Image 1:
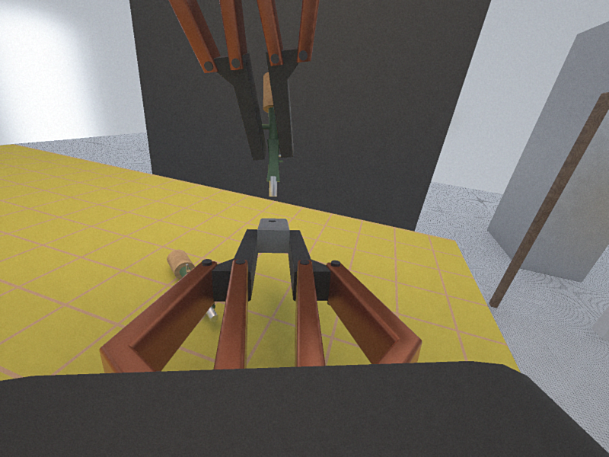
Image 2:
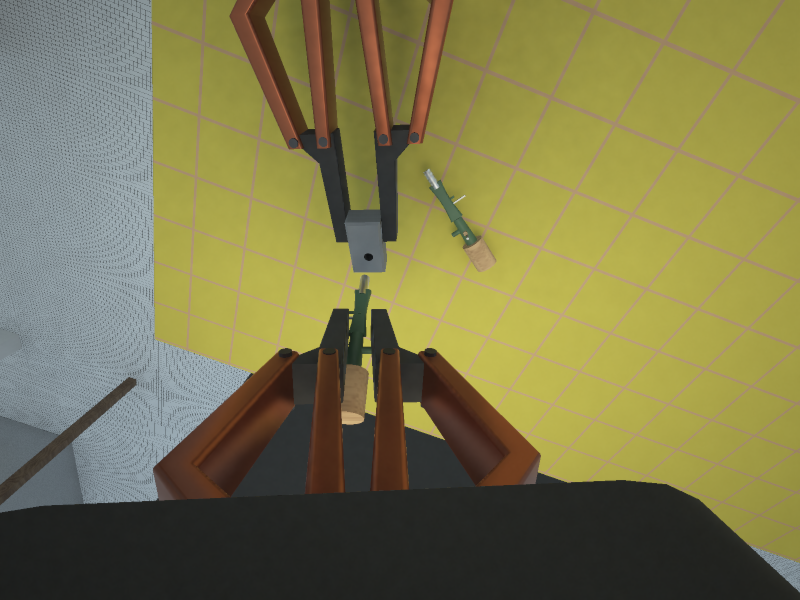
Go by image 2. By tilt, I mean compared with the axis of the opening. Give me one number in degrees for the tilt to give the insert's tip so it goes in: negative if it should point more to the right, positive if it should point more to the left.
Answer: -3.0°
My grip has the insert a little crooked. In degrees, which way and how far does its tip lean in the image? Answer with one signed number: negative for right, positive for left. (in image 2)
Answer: 3.0°
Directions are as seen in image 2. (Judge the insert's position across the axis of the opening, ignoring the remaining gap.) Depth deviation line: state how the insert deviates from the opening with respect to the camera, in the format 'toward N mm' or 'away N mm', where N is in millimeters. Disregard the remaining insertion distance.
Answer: away 2.1 mm
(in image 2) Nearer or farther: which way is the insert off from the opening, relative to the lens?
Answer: Farther
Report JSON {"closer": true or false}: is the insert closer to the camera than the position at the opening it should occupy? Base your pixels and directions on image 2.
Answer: {"closer": false}
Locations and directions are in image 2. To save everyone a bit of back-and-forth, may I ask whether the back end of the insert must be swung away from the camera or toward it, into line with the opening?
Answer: Toward
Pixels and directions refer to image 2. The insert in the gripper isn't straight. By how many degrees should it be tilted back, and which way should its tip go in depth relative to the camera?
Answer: 9.3°, tip away from the camera
